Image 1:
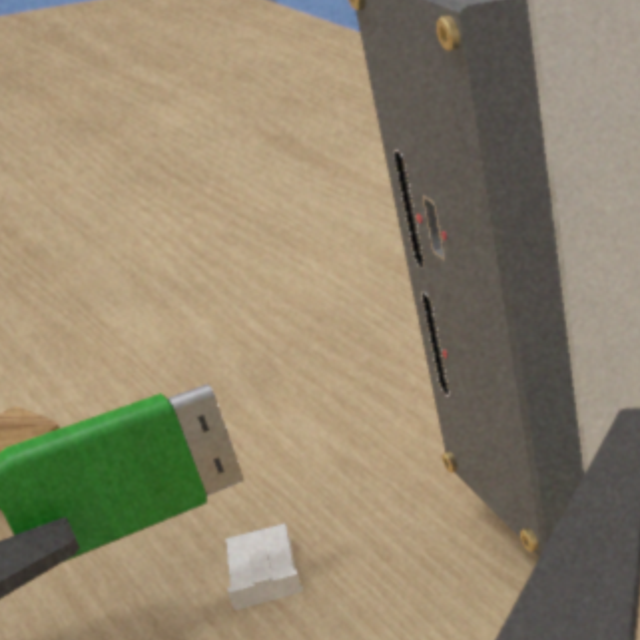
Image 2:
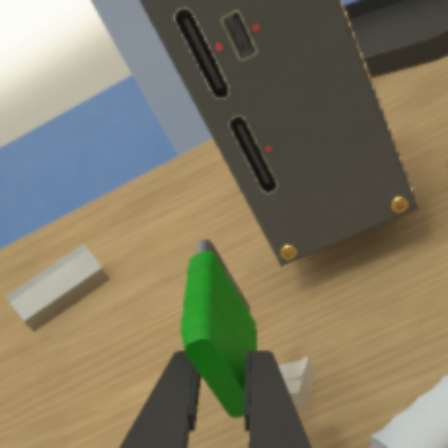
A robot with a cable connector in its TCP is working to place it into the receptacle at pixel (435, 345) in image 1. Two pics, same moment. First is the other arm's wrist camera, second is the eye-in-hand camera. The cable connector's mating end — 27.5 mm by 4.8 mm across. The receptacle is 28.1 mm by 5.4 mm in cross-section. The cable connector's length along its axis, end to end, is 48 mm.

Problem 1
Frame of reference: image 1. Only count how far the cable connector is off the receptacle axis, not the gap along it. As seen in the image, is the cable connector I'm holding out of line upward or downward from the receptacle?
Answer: downward
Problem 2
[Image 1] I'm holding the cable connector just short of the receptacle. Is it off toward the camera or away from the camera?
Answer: It's off away from the camera.
